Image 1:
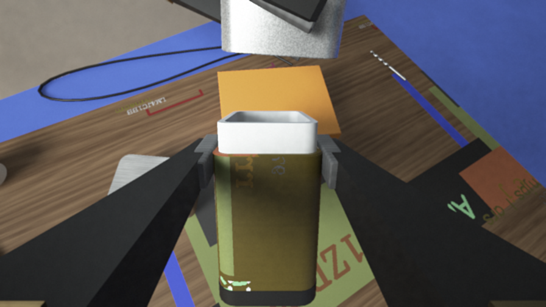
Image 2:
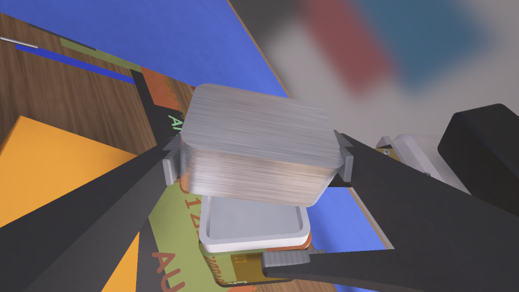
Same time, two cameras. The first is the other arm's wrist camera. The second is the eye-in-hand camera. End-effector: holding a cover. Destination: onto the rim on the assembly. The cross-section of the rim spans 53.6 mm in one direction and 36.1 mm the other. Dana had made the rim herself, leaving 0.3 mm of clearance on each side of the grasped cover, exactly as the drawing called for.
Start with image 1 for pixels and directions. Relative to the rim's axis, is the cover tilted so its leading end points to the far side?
Yes
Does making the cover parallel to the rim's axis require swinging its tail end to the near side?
No
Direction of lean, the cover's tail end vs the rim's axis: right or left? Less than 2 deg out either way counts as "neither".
Right
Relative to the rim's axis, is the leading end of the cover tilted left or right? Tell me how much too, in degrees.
3.6 deg left
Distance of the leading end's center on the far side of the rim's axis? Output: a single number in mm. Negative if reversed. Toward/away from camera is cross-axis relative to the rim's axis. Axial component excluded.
-0.2
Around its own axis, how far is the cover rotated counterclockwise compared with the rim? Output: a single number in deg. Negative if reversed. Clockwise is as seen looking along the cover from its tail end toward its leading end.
-4.4
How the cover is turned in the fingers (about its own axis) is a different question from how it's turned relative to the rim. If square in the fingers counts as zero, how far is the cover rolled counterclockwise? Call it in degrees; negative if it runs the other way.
0.2
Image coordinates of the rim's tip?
(267, 115)
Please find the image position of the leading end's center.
(281, 47)
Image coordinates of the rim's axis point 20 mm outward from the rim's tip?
(267, 68)
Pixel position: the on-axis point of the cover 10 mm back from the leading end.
(283, 20)
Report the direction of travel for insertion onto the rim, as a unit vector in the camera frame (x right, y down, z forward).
[0.00, 0.97, 0.23]
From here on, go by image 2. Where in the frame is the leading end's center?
(251, 163)
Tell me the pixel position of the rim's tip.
(253, 205)
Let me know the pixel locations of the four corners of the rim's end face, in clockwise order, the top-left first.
(203, 180), (297, 173), (312, 236), (197, 245)
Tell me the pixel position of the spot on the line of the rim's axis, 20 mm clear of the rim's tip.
(252, 184)
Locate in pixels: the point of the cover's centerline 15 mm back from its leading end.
(259, 138)
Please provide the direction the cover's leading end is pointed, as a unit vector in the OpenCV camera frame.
[-0.22, 0.71, 0.66]
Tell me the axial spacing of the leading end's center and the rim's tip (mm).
28.1
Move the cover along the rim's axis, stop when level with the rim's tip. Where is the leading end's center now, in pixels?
(252, 195)
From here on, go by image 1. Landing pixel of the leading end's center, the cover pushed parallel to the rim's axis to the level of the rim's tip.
(280, 115)
